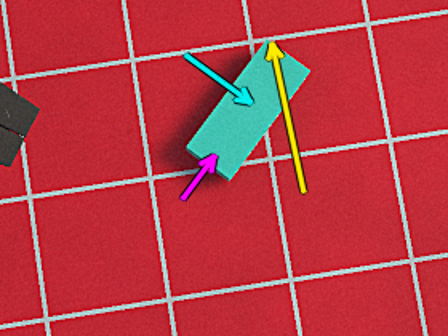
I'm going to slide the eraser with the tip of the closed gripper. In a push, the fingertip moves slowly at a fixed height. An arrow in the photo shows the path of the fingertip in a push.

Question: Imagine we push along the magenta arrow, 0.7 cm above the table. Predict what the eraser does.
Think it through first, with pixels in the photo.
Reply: The push goes from [183, 198] to [213, 156].
In the photo, it goes mostly up.
The center of mass is at [247, 111].
The push's line passes through the center of mass.
Pushing up, through the center of mass, slides it with almost no turn.
Answer: It slides along with almost no turn.
